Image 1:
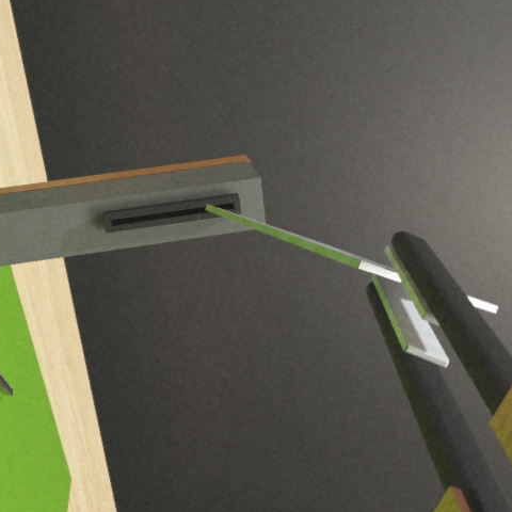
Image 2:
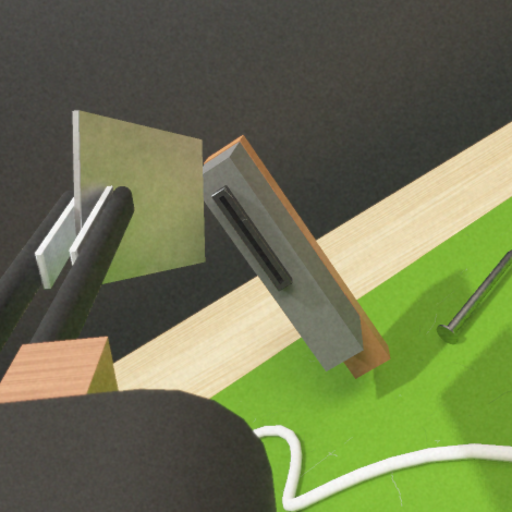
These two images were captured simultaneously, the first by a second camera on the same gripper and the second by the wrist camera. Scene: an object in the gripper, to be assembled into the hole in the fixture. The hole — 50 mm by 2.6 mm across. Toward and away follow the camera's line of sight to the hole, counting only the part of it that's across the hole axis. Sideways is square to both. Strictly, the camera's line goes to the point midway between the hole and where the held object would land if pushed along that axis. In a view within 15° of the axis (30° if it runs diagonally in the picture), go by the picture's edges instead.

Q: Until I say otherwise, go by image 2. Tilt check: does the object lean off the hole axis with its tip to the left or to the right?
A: right
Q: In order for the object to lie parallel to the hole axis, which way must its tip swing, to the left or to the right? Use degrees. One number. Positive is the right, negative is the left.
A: -18
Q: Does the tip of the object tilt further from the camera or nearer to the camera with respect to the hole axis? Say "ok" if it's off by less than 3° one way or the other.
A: further
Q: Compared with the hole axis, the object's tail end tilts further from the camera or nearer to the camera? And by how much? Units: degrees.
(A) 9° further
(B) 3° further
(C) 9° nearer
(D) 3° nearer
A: C
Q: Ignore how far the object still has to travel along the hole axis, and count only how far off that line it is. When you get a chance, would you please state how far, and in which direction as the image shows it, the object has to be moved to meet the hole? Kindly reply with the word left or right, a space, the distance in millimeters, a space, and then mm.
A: right 27 mm
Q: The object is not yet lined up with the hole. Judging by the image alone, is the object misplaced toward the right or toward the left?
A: Toward the left
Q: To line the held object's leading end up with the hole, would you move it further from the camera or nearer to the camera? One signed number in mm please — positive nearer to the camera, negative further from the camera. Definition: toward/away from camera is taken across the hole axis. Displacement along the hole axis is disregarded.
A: -18
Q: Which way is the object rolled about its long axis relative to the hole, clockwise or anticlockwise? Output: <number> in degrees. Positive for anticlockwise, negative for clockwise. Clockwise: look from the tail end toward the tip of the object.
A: -29
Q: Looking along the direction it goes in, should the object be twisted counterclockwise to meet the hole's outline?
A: Yes.
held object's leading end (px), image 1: [264, 226]
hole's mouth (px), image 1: [173, 214]
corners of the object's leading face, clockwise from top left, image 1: [206, 203], [318, 241], [316, 247], [204, 209]
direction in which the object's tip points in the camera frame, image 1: [-0.46, -0.21, 0.86]
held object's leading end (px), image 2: [201, 200]
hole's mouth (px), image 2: [252, 240]
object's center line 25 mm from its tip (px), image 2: [175, 200]
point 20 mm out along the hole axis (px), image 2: [247, 255]
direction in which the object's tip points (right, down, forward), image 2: [0.22, 0.04, 0.97]
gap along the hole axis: 32 mm
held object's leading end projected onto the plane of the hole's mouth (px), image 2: [213, 181]
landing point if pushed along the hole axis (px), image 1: [252, 206]
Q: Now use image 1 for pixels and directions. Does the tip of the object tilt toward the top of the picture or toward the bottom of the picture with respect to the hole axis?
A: down
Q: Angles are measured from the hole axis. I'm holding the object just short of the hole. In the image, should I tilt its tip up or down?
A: Up
